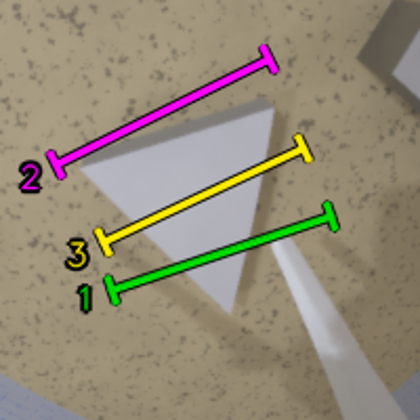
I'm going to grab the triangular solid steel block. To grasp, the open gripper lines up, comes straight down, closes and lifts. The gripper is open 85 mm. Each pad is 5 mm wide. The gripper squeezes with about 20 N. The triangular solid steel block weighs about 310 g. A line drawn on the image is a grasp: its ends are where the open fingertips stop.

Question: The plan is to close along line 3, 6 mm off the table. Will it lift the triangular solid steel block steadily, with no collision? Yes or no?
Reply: Yes
